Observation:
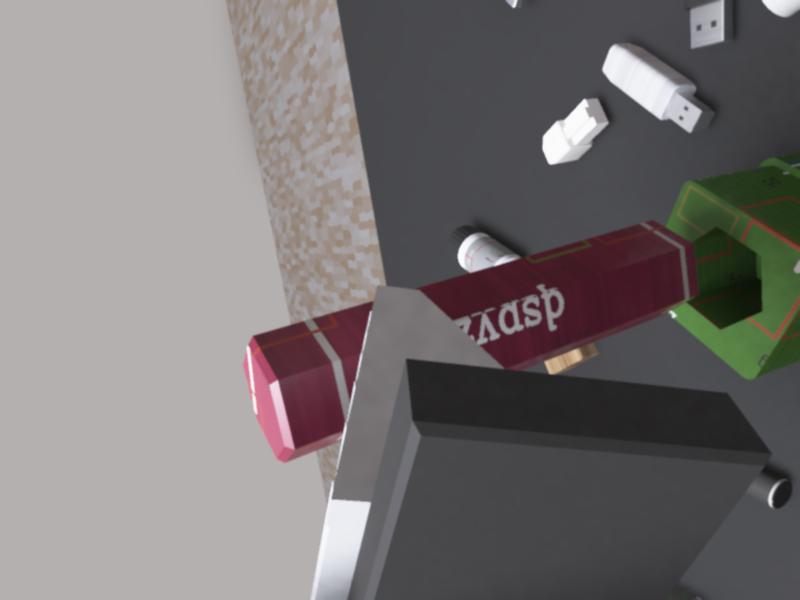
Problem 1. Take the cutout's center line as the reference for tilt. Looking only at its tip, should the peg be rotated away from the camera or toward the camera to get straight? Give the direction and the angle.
Toward the camera, 3°
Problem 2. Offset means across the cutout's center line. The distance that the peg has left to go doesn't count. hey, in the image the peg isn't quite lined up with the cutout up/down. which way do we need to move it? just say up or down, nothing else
down
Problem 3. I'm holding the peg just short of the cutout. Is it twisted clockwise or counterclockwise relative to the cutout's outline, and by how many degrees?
Counterclockwise, 2 degrees.
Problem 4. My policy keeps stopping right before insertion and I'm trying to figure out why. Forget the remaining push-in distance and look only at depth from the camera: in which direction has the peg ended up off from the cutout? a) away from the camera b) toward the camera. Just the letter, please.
b
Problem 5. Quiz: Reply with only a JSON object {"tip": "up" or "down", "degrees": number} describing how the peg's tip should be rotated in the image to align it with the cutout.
{"tip": "down", "degrees": 3}
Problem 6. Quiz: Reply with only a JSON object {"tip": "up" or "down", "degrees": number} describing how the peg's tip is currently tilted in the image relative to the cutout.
{"tip": "up", "degrees": 3}
